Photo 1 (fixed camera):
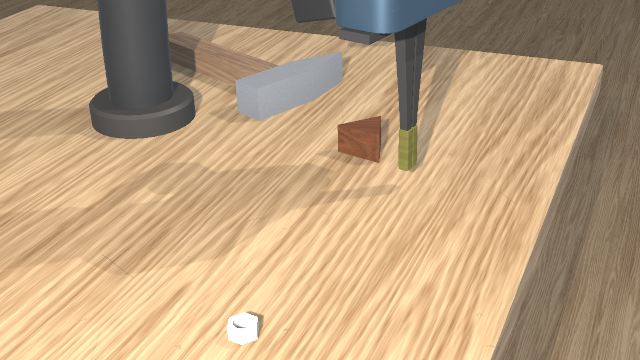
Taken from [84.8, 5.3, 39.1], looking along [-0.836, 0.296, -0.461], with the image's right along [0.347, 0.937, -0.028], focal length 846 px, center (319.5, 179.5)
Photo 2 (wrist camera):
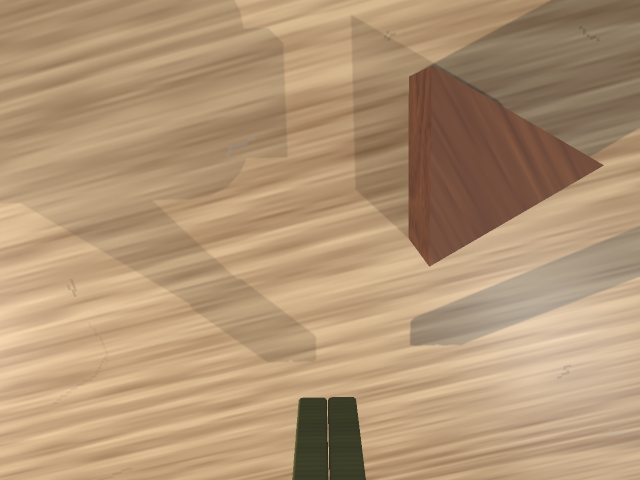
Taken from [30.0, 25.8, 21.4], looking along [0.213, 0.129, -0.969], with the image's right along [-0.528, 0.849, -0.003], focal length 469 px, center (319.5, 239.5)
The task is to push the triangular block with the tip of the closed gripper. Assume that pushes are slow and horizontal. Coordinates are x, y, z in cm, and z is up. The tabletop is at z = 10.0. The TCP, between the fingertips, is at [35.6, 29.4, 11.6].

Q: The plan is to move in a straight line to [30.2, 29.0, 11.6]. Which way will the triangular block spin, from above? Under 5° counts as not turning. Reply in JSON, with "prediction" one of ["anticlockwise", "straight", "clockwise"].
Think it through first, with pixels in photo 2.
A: The push goes from [327, 411] to [447, 212].
In photo 2, it goes mostly up.
The center of mass is at [469, 163]. Projected to the push's height, it's at [476, 165].
The push's line passes through the center of mass.
Pushing up, through the center of mass, slides it with almost no turn.
Answer: {"prediction": "straight"}
